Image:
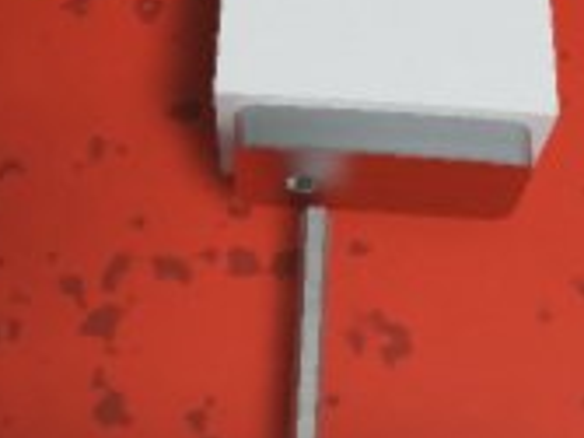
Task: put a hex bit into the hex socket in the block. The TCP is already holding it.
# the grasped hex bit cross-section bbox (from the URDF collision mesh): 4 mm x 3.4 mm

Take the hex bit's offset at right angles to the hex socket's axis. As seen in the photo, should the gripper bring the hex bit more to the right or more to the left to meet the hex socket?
It should bring it more to the left.
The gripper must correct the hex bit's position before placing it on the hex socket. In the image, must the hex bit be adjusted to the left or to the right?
To the left
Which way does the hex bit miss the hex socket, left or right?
right
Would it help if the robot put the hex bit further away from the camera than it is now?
No
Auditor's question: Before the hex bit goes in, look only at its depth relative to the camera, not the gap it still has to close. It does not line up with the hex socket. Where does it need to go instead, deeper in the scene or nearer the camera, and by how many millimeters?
Nearer the camera, 4.1 mm
